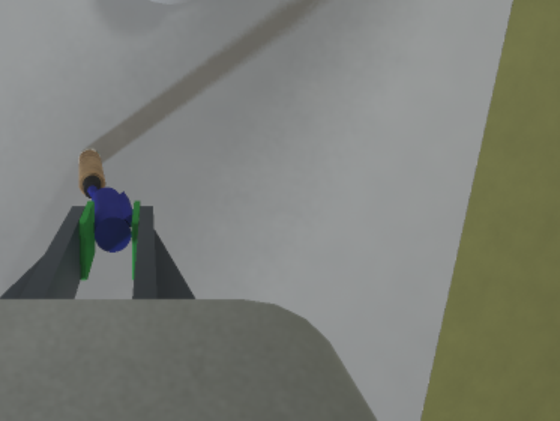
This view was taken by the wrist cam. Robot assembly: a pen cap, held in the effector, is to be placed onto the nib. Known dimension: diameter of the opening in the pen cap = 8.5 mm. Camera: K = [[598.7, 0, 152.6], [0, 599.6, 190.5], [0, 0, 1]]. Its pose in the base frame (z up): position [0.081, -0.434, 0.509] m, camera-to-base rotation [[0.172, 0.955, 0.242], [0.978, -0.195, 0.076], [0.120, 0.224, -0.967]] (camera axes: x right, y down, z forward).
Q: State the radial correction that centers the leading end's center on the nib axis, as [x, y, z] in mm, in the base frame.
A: [-0.8, -4.2, 0.0]
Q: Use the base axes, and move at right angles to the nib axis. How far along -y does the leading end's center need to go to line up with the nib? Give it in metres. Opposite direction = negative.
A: 0.0042
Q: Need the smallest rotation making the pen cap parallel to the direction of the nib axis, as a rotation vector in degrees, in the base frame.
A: [0, 0, 0]
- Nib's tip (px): (93, 194)
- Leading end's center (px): (106, 201)
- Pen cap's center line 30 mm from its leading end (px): (111, 226)
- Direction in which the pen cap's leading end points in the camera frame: [-0.12, -0.22, 0.97]
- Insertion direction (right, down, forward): [-0.12, -0.22, 0.97]
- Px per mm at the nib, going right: 2.8
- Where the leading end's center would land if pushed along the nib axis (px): (105, 194)
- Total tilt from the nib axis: 0 degrees
